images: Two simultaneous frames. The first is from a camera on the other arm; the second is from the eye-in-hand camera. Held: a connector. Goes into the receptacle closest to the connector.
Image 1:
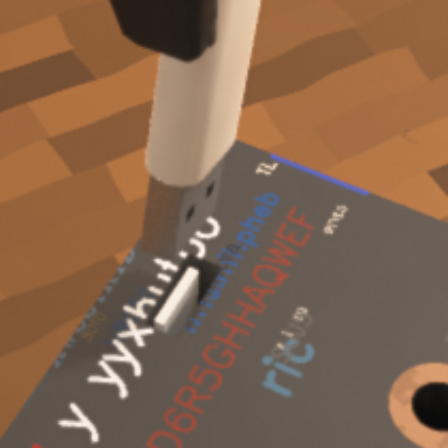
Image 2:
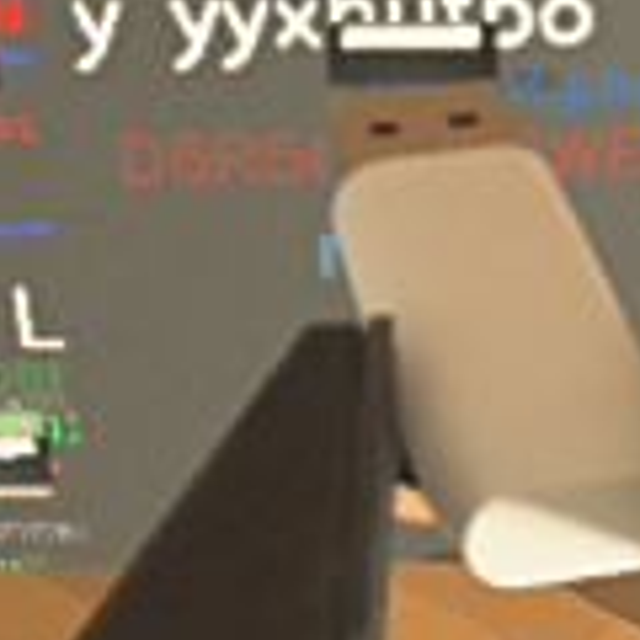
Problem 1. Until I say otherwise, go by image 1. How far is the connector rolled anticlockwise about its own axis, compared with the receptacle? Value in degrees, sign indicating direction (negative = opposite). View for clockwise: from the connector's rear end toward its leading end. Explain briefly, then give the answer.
Across its leading end, its midline runs from (161, 223) to (194, 237)
Matched to the receptacle, that would run from (161, 223) to (194, 237)
So it's rolled about 0°
Answer: 0
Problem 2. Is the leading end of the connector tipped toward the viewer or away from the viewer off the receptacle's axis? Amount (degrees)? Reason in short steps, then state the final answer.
Leading end at (177, 230)
20 mm back along its center line: (199, 98)
If it were straight, that would be at (179, 119)
The difference has a component of 24.6 px away from the viewer
At about 6.5 px/mm, that's 24.6 / 6.5 = 3.8 mm
Its rear end leans asin(3.8 / 20) = 11° that way, so its leading end points toward the viewer
Answer: toward, 11 degrees
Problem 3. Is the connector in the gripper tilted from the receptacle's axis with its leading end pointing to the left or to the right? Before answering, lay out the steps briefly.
Leading end at (177, 230)
20 mm back along its center line: (199, 98)
If it were straight, that would be at (179, 119)
The difference has a component of 19.3 px to the right
At about 8.89 px/mm, that's 19.3 / 8.89 = 2.2 mm
Its rear end leans asin(2.2 / 20) = 6° that way, so its leading end points to the left
Answer: left
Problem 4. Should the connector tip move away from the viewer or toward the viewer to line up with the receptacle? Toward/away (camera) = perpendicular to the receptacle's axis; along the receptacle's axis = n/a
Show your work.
Image 1: leading end at (177, 230), receptacle at (183, 294)
Image 2: leading end at (409, 117), receptacle at (411, 53)
Let g be the gap along the axis, d the offset away from image 1's camera, and s the offset to the right in image 1
s ≈ -0.8 mm
In image 1 it looks 7.8 mm out along the axis: 0.58 g + 0.81 d = 7.8
In image 2 it looks 4.3 mm out along the axis: 0.42 g - 0.5 d + 0.76 s = 4.3
Solving: g = 12.5 mm, d = 0.7 mm
Answer: toward
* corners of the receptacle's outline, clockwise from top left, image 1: (188, 252), (222, 267), (177, 338), (142, 322)
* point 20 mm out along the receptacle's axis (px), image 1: (185, 195)
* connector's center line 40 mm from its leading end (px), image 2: (544, 445)
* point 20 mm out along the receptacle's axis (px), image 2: (400, 184)
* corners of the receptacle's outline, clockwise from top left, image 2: (322, 22), (498, 19), (499, 84), (326, 86)
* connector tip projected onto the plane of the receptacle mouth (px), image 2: (415, 39)
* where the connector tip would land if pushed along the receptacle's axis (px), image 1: (176, 289)
